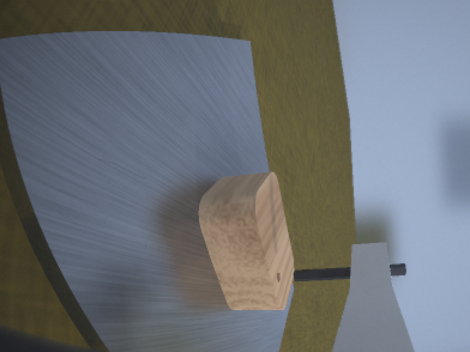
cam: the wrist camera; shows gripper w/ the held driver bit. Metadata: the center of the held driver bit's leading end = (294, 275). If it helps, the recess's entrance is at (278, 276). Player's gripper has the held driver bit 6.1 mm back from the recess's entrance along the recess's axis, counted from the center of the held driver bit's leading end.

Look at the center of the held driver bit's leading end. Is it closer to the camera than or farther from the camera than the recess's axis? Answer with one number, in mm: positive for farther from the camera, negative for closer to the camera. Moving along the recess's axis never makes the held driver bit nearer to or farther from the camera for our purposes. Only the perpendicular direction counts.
-0.1
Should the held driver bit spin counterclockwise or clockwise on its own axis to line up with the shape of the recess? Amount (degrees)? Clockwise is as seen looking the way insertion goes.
Hard to tell from this view: probably between 42° clockwise and 6° counterclockwise. I'd look again from closer, or from another side.
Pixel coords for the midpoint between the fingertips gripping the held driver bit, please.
(370, 262)
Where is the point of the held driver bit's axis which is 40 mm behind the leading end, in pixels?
(404, 269)
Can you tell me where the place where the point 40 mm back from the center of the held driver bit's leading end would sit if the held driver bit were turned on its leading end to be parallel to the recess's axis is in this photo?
(404, 269)
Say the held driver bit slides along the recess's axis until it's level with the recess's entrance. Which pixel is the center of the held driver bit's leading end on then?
(278, 276)
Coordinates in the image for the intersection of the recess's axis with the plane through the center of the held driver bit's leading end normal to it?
(294, 276)
